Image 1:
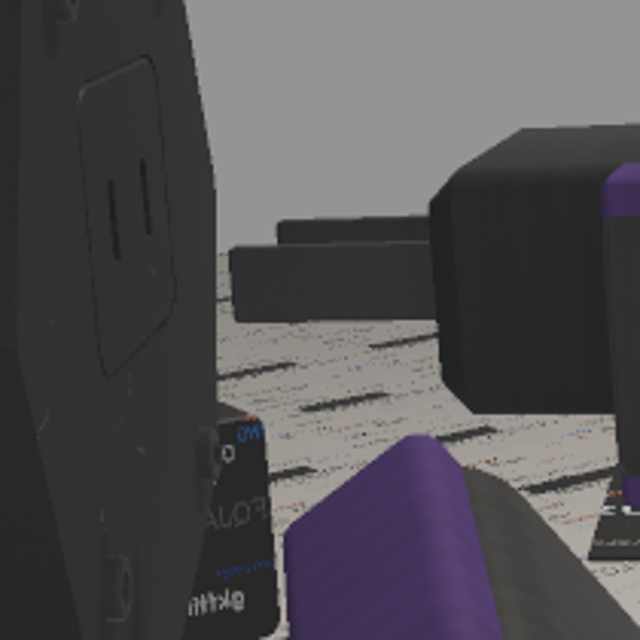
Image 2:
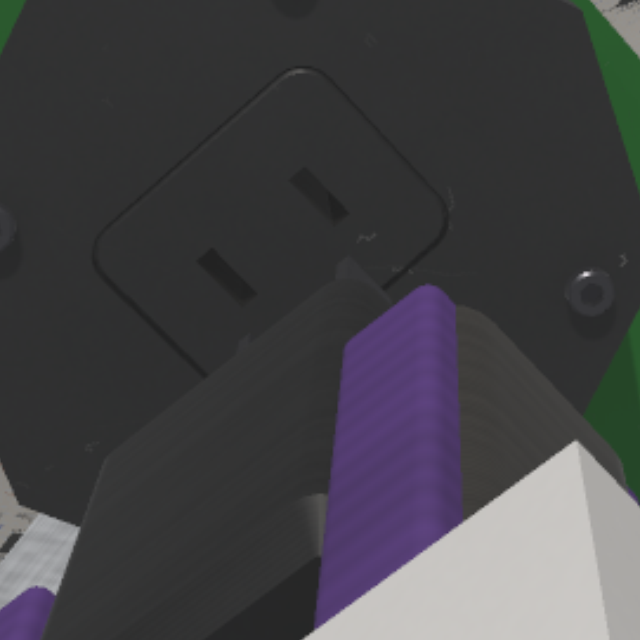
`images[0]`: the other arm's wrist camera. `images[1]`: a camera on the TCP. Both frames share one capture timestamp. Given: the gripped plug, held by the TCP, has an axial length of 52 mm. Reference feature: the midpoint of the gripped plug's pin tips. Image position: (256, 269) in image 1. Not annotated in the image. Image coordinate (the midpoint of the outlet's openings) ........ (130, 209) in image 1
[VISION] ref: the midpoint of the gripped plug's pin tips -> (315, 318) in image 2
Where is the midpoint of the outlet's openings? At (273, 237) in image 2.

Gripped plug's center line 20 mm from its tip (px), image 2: (297, 439)
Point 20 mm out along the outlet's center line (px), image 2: (278, 315)

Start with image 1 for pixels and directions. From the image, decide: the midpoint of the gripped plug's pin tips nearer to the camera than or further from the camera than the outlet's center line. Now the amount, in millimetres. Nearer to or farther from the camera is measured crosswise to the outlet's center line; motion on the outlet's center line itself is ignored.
0.8 mm further

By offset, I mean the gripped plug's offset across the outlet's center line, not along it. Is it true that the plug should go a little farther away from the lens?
No
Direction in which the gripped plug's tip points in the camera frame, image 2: [-0.01, -0.28, 0.96]
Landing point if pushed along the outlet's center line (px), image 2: (310, 277)

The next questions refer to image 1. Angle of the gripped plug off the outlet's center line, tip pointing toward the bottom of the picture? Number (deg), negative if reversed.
-1

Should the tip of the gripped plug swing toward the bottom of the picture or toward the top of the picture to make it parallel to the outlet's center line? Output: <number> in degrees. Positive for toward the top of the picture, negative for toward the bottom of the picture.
-1
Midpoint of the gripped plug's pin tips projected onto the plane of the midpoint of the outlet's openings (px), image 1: (135, 276)
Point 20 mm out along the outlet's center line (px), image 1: (358, 196)

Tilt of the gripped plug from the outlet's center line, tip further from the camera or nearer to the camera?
Further

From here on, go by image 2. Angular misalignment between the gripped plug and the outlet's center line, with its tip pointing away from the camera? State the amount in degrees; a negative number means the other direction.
-5

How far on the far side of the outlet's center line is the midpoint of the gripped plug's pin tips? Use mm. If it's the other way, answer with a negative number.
4.8

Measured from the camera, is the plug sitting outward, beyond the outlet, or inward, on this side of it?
Outward
